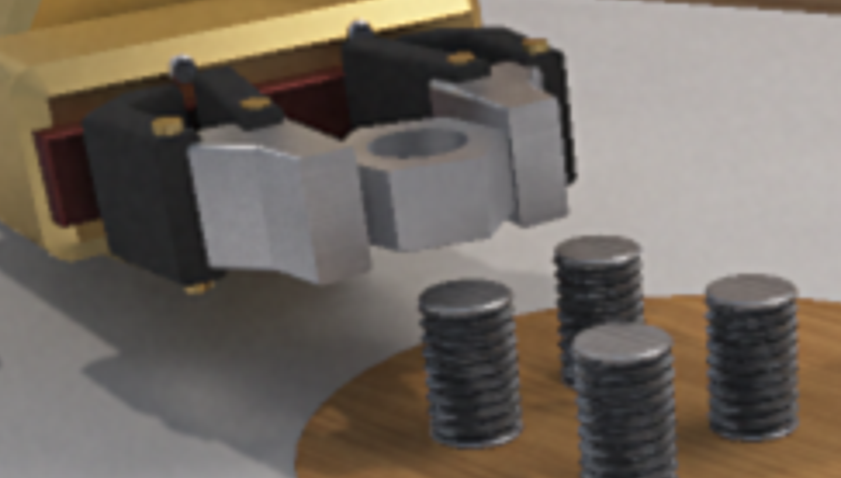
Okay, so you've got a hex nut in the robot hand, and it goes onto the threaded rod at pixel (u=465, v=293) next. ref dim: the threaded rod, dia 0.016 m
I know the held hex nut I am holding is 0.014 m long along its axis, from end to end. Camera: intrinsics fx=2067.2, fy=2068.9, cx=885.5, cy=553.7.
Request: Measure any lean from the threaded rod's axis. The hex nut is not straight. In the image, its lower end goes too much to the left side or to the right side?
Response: right
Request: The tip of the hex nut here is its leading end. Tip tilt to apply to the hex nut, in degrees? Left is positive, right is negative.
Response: +2.5°
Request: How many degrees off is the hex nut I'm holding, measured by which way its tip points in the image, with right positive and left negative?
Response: 2.5°
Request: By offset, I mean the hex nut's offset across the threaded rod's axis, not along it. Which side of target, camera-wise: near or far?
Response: Far.
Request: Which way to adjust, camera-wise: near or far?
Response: Near.
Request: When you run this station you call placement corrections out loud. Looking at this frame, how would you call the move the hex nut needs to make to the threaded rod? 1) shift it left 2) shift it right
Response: 2
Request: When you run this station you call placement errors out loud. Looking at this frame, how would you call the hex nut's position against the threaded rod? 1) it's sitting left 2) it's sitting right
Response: 1
